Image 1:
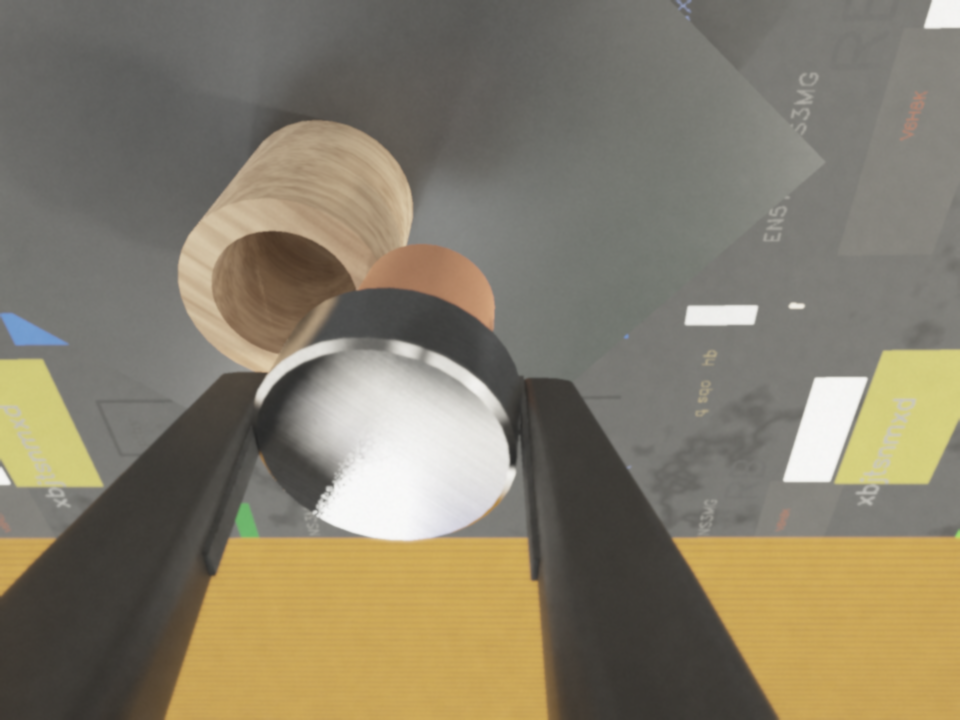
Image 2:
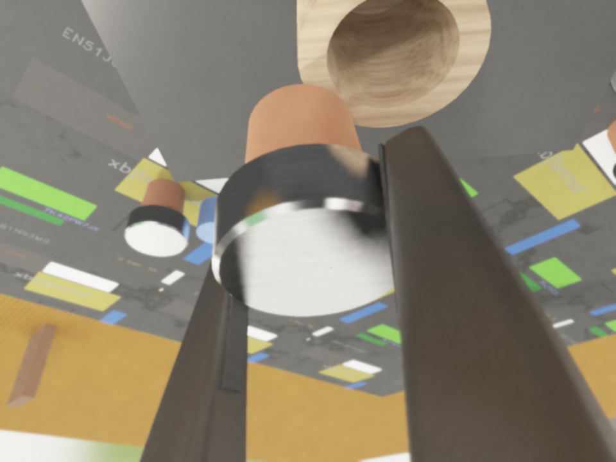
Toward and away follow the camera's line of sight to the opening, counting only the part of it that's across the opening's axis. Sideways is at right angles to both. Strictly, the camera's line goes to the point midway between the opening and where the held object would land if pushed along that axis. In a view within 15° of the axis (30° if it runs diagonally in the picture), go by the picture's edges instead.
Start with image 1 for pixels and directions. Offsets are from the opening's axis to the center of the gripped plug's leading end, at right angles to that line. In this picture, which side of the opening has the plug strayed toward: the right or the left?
It has strayed toward the right.

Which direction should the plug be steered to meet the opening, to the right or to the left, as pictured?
It should be steered to the left.

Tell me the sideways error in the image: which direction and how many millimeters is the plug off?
Right, 23.2 mm

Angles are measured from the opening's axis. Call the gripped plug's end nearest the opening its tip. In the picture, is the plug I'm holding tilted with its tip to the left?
No

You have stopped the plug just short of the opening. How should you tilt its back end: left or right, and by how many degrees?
Right, 4°
